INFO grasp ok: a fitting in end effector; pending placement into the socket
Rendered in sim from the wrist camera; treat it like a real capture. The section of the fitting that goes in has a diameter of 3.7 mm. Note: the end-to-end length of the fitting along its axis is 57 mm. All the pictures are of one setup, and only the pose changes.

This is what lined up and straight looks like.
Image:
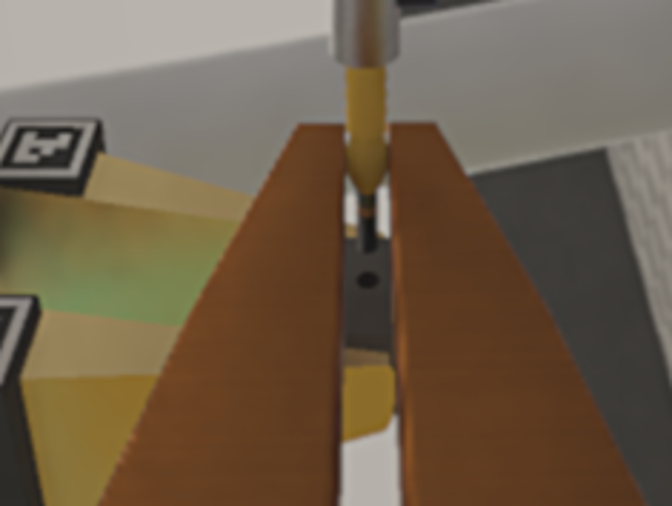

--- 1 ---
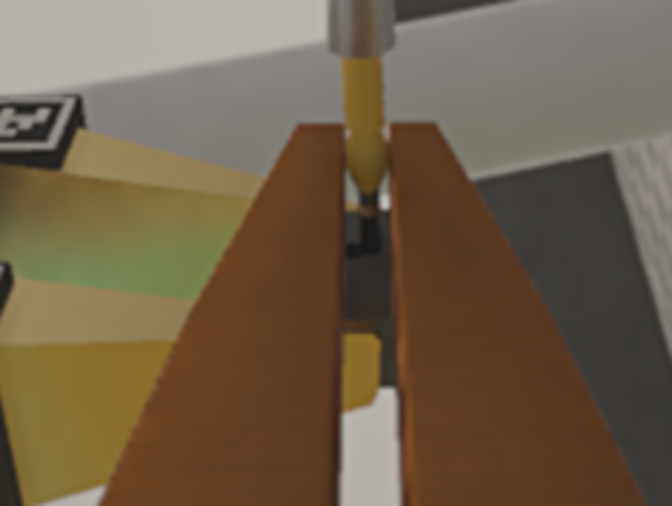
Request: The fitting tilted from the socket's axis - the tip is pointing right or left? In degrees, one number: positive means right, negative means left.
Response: +1

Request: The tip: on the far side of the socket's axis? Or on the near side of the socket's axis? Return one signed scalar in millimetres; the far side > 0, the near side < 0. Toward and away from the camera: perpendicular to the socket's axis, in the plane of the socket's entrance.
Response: 0

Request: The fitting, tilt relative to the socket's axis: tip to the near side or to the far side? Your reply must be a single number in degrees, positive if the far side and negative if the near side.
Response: -2

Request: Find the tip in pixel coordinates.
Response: [371, 248]

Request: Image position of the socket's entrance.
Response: [352, 250]

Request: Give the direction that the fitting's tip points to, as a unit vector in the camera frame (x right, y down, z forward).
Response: [0.04, 0.91, 0.41]

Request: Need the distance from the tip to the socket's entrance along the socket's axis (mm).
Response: 0 mm

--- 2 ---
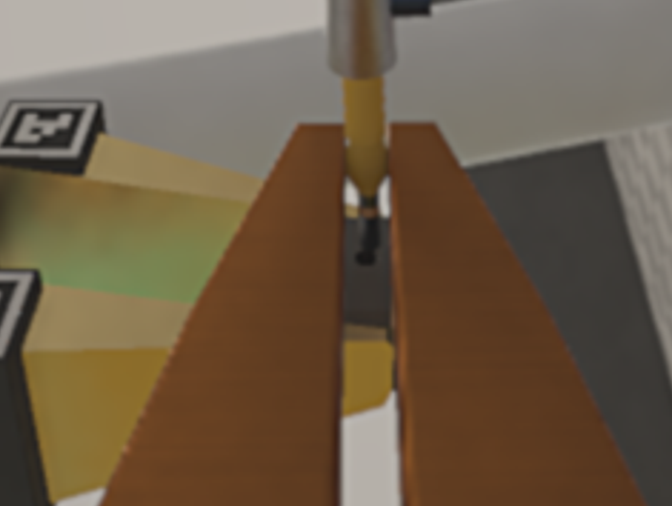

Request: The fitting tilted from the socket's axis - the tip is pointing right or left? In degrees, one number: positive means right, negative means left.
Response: +2

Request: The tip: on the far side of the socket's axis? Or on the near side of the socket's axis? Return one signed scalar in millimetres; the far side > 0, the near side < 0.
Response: -2

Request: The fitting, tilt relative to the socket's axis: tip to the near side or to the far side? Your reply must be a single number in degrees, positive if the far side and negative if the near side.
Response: +4

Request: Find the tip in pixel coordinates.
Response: [370, 243]

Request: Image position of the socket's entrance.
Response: [366, 257]

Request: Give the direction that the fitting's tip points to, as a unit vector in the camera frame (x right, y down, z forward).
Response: [0.03, 0.85, 0.53]

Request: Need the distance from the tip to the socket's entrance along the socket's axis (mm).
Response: 5 mm

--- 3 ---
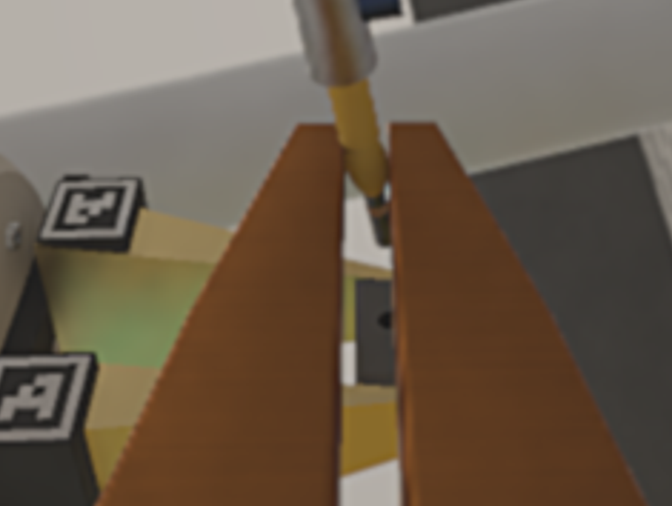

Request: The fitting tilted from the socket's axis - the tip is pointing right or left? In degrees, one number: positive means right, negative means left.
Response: +7

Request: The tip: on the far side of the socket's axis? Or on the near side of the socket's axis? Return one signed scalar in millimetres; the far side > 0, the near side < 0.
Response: -8

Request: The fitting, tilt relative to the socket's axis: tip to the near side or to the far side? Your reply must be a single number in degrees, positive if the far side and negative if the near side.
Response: +4

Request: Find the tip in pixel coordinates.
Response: [385, 240]

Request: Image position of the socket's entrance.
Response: [388, 320]

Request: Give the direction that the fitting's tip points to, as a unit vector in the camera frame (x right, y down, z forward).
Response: [0.17, 0.81, 0.56]

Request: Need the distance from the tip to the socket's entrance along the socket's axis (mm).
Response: 27 mm

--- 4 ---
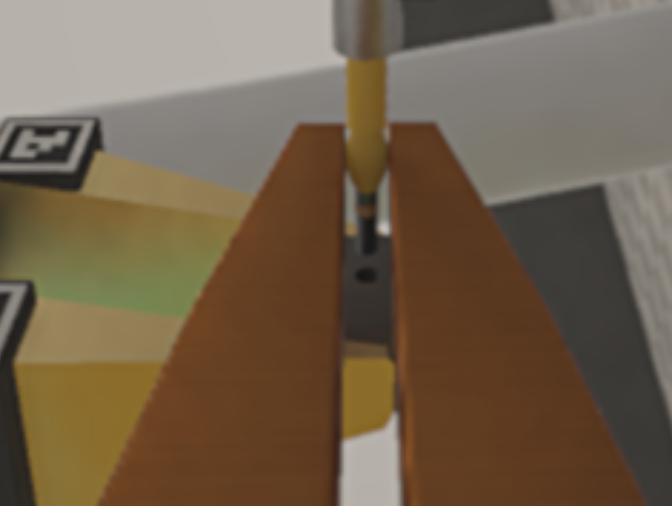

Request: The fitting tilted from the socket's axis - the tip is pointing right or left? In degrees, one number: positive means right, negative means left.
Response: 0

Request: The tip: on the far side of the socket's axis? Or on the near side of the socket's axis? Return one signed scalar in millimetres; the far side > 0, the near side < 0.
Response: 0

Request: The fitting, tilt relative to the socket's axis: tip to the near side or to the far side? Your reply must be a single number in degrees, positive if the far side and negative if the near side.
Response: 0

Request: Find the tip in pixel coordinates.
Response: [367, 248]

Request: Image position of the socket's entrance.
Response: [367, 275]

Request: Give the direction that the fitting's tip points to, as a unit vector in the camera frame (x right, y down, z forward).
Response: [0.00, 0.91, 0.42]

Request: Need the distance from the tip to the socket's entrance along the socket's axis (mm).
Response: 5 mm

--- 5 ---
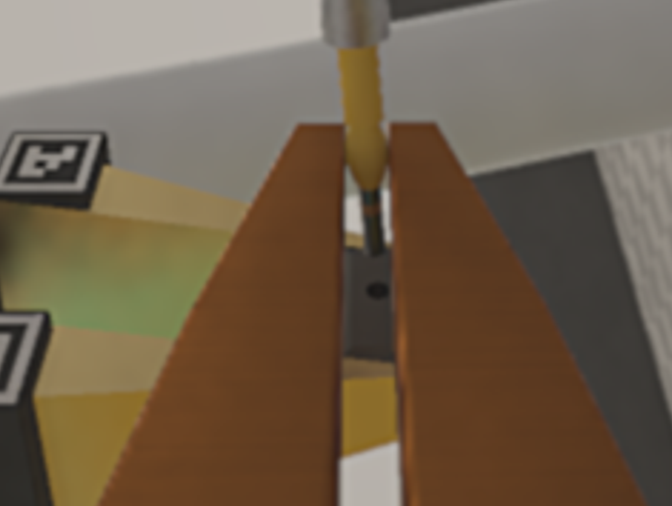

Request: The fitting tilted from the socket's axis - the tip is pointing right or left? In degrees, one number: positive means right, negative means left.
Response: +4

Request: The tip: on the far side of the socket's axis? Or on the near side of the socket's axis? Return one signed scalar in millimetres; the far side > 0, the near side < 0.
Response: -1

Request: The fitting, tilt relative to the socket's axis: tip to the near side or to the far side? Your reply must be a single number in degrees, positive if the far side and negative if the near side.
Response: -8

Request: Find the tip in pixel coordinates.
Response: [375, 250]

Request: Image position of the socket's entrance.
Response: [378, 290]

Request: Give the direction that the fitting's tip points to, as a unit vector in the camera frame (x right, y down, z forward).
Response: [0.07, 0.94, 0.34]

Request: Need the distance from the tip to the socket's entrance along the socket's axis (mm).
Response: 10 mm

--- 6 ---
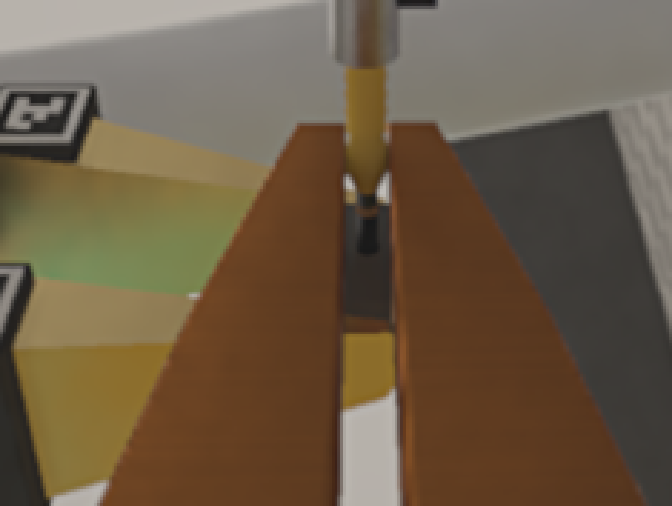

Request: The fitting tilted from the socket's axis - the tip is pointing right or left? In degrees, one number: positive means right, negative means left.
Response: 0

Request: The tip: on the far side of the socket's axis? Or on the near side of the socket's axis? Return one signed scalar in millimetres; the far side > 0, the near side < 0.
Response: 0

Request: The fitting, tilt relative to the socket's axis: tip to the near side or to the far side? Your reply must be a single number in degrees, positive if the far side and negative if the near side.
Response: -2

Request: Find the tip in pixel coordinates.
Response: [367, 245]

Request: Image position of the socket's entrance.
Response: [368, 246]

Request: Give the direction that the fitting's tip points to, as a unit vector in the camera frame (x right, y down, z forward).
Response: [0.00, 0.88, 0.47]

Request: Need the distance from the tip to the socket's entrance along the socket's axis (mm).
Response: 0 mm

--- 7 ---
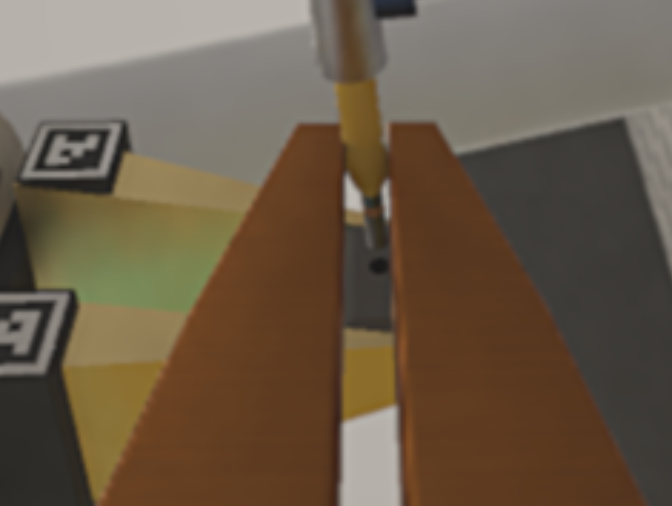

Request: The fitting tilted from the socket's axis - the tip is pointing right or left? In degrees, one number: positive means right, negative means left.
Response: +4

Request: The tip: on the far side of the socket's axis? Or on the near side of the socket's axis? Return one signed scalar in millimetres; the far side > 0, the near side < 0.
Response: -9

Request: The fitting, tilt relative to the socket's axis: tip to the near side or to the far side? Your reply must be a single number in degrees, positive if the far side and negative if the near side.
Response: +3

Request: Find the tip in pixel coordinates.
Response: [378, 241]

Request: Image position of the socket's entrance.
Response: [379, 265]

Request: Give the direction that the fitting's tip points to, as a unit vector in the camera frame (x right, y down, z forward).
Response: [0.10, 0.83, 0.55]

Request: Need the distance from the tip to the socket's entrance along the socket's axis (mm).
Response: 14 mm
